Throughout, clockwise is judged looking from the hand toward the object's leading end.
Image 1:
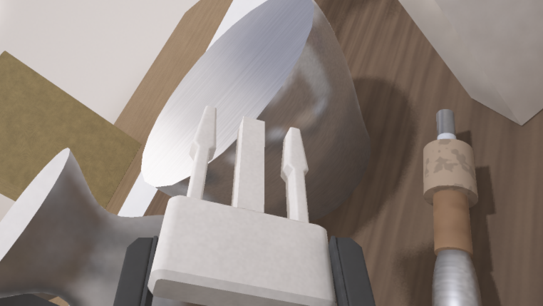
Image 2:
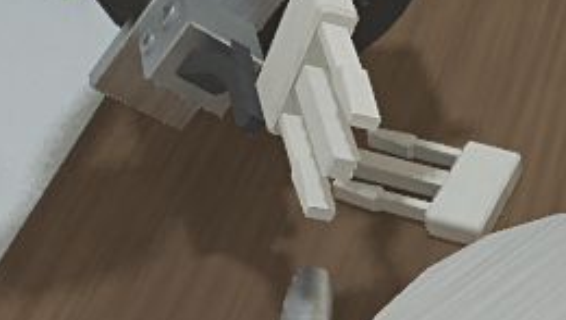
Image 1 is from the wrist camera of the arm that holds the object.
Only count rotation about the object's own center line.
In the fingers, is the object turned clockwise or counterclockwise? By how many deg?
16° clockwise
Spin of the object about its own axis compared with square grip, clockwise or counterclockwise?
Clockwise
